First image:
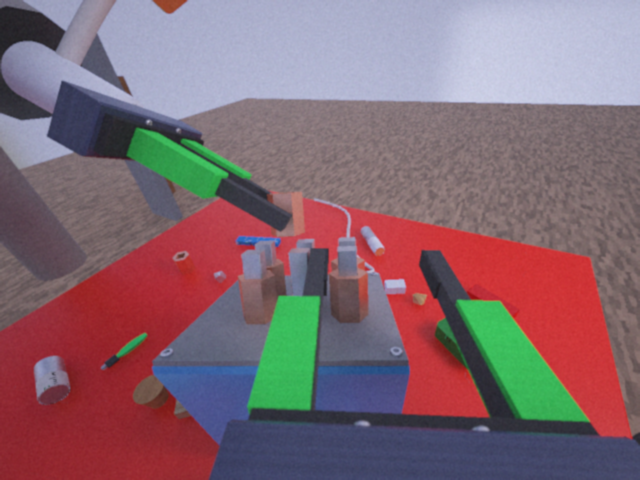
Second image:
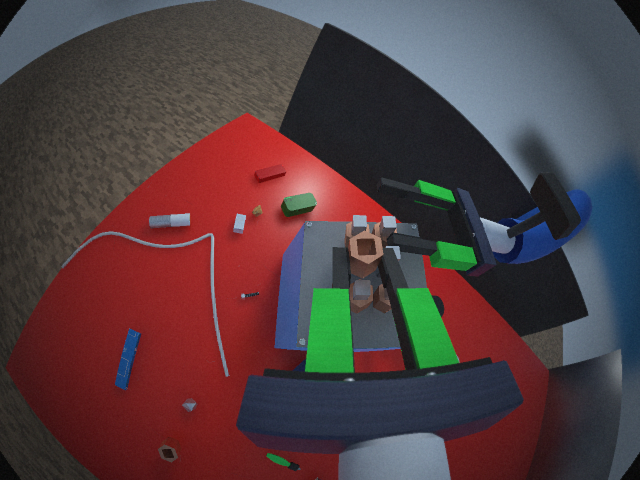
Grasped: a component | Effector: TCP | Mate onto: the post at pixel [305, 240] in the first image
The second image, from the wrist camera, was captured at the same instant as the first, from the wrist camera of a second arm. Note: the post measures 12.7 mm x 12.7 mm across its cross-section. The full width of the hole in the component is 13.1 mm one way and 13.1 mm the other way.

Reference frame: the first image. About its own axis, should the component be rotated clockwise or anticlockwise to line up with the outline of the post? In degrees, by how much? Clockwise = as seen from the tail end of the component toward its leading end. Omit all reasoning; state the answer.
3 deg clockwise
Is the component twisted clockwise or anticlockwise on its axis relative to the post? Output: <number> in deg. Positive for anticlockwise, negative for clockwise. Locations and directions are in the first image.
3
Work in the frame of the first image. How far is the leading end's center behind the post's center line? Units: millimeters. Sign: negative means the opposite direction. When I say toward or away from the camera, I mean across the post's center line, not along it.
4.3
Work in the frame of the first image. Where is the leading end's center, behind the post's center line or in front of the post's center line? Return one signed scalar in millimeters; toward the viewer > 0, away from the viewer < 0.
-4.3
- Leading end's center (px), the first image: (288, 233)
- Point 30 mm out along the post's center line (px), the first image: (302, 202)
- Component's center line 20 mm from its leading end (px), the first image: (285, 208)
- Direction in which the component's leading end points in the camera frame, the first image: [0.06, 0.97, 0.23]
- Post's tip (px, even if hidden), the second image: (361, 252)
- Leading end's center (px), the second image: (361, 263)
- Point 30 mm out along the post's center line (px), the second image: (366, 235)
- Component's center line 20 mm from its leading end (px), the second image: (364, 253)
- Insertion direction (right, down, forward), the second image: [0.03, 0.46, 0.89]
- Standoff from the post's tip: 6.0 mm
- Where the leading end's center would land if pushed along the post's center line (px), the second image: (360, 266)
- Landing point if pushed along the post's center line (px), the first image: (288, 241)
